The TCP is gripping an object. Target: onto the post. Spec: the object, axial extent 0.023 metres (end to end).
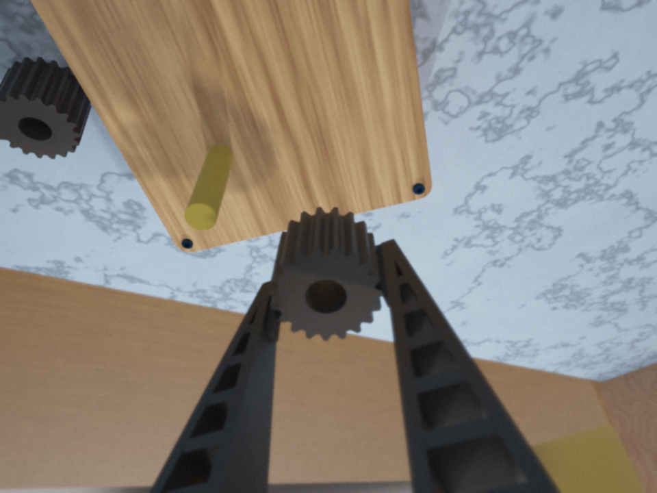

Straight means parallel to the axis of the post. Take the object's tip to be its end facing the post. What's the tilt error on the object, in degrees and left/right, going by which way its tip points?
4.4° right

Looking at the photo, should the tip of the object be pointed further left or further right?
It should be pointed further left.

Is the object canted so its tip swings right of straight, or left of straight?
Right

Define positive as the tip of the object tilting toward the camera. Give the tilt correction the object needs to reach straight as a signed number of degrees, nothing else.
7.1

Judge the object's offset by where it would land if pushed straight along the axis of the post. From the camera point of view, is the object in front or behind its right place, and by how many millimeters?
Behind, 3.9 mm

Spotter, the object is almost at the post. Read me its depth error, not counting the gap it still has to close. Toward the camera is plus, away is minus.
-3.9 mm

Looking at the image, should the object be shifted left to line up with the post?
Yes
